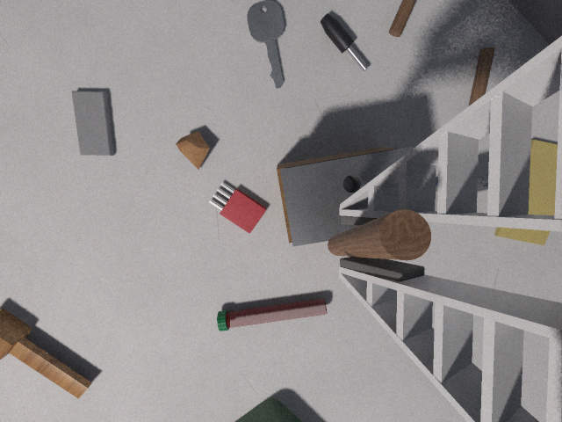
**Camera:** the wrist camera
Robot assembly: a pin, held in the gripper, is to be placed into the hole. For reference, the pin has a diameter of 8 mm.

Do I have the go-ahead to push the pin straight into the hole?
Not yet. Swing the pin's tail end 12° toward the bottom of the picture, pivoting on its leading end. Move the pin 12.4 mm right and 24.9 mm toward the top of the picture. Then slide it straight in.
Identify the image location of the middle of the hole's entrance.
(351, 183)
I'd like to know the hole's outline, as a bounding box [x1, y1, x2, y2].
[343, 175, 360, 192]
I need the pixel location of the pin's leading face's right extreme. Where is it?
(348, 245)
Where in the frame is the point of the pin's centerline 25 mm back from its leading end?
(350, 243)
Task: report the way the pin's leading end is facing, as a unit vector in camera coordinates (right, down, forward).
[0.04, 0.14, 0.99]
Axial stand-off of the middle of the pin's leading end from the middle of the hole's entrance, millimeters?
Unclear from nearly end-on: probably 32 to 48 mm. A look from the side would settle it.
